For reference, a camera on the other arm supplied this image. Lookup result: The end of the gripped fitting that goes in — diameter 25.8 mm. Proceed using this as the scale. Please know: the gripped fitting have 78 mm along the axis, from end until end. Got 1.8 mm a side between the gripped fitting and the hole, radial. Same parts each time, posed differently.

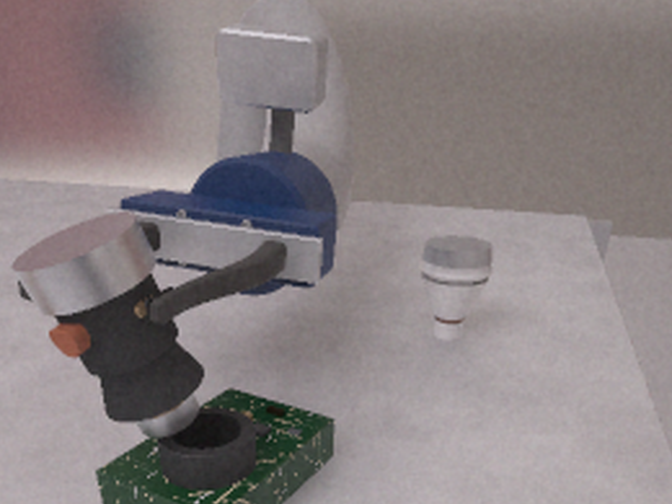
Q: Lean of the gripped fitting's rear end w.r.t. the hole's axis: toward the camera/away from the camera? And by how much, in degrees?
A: toward, 2.8°
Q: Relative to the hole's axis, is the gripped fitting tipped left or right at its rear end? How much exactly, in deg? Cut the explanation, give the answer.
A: left, 17.6°
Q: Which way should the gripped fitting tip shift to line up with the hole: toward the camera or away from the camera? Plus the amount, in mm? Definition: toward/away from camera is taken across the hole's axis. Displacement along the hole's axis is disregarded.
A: toward, 6 mm

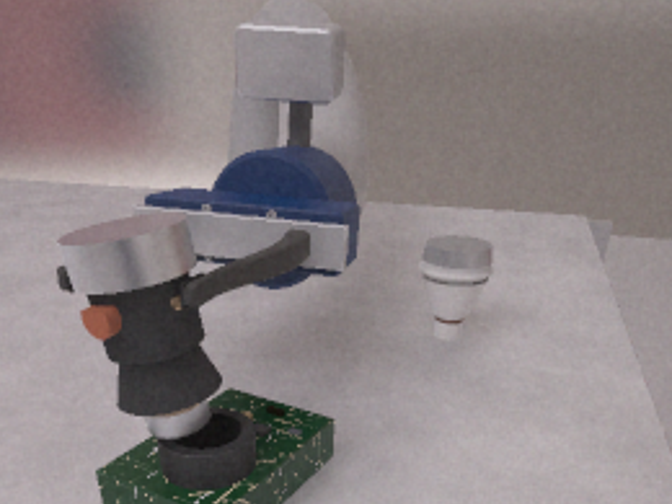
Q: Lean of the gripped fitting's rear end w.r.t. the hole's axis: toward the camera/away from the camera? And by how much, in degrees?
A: away, 2.7°
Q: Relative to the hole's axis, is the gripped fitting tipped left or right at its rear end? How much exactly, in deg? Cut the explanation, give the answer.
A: left, 8.2°

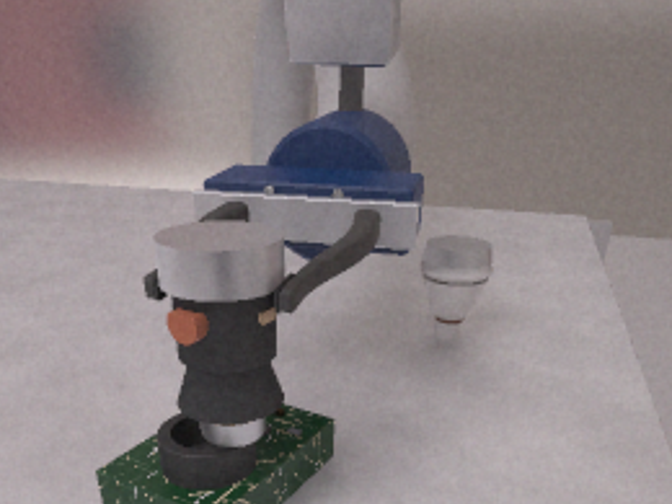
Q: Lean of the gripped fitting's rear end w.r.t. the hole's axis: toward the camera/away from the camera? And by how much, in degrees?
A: 0.0°
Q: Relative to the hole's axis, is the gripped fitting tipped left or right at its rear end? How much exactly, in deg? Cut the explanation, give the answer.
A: 0.0°
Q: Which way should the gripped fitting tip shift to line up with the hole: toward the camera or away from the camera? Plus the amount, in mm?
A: away, 5 mm

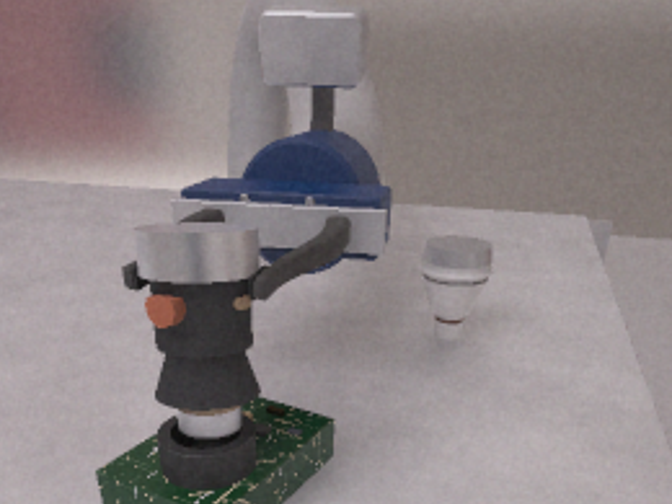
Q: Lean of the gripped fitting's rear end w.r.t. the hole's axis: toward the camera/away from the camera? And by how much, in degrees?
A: away, 7.5°
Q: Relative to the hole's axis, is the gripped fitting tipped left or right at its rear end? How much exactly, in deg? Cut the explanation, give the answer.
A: right, 1.4°
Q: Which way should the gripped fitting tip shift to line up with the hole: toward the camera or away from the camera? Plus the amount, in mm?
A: 0 mm

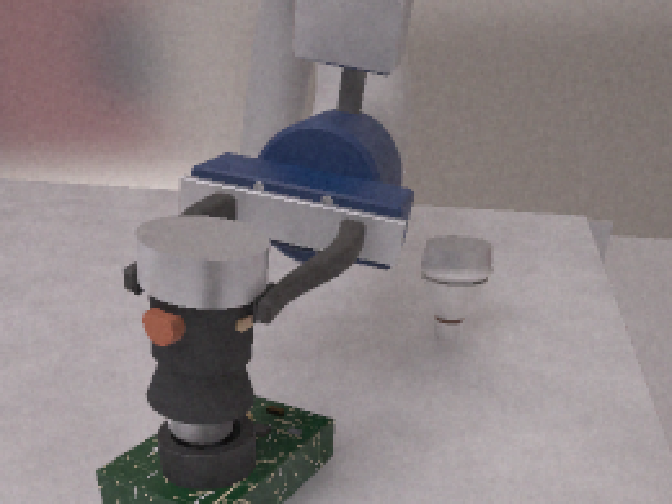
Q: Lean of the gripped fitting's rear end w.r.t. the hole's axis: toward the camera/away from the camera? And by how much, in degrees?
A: toward, 5.8°
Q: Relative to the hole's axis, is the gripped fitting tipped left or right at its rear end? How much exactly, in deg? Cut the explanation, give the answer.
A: right, 5.4°
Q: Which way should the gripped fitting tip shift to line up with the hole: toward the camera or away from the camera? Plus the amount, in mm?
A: away, 1 mm

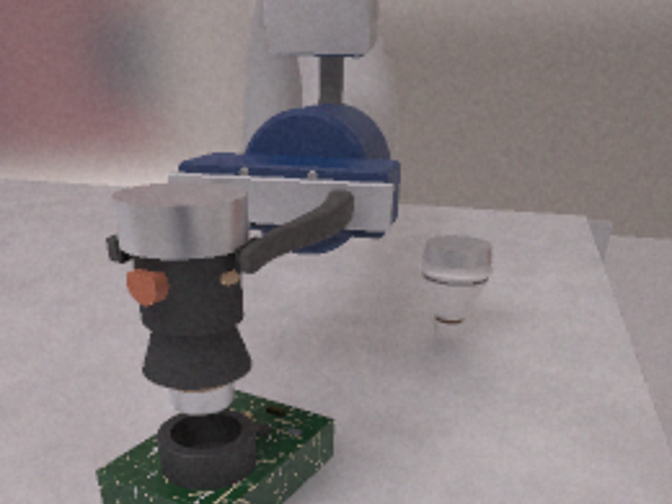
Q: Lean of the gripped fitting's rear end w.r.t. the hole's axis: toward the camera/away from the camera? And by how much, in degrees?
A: toward, 0.2°
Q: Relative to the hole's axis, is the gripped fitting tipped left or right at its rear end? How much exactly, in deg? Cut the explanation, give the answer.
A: 0.0°
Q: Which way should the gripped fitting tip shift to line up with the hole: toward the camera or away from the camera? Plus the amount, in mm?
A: away, 1 mm
